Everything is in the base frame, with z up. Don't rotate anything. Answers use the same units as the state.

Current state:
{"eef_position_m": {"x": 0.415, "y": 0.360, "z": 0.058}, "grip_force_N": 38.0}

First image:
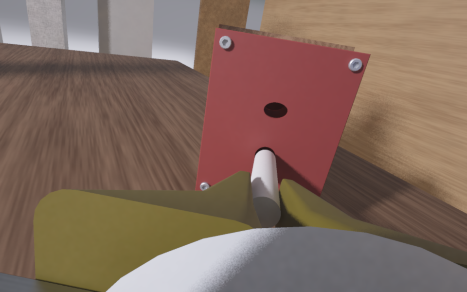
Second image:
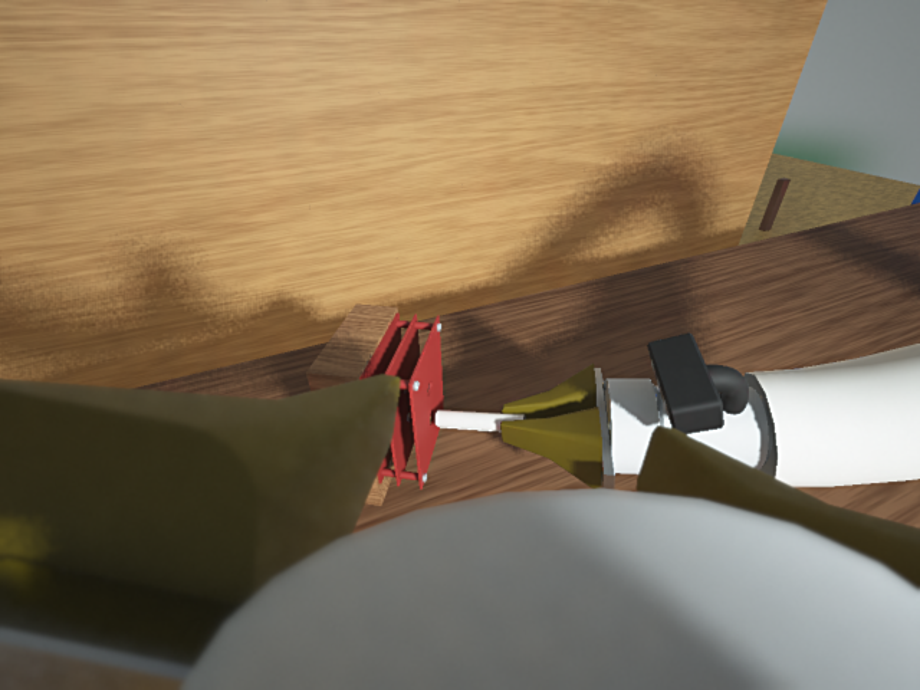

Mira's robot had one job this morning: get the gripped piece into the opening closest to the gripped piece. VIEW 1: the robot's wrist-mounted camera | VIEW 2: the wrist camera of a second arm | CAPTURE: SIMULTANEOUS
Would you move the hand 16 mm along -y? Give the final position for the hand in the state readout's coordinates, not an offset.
{"x": 0.415, "y": 0.344, "z": 0.058}
